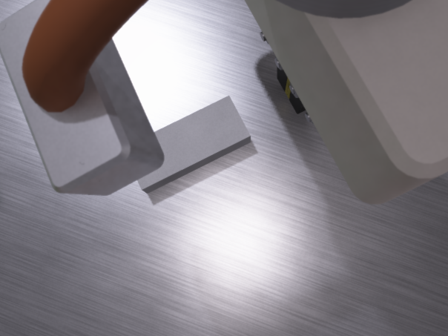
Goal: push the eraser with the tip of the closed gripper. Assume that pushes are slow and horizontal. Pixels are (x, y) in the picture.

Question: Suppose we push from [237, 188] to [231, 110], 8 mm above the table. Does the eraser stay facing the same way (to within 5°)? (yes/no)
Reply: no
